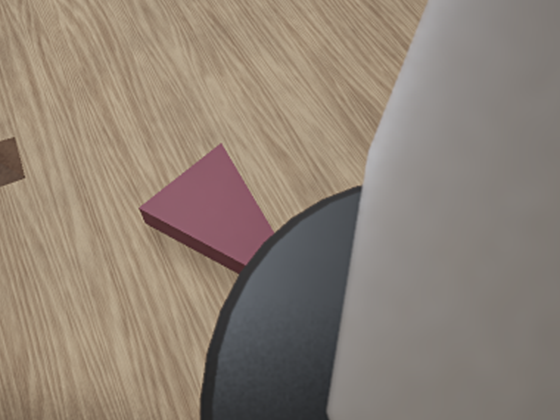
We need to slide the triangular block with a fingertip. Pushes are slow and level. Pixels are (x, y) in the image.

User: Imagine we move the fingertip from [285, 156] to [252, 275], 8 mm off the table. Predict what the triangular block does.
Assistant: It slides, and turns clockwise by about 30° (seen from above).
